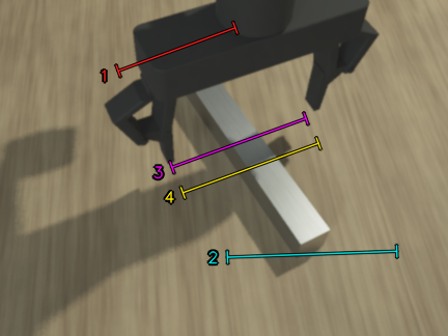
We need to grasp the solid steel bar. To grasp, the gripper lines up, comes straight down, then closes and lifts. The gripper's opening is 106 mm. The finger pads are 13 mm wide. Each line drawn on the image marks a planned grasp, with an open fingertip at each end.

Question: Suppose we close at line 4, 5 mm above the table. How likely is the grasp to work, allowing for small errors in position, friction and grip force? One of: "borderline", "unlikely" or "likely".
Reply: likely
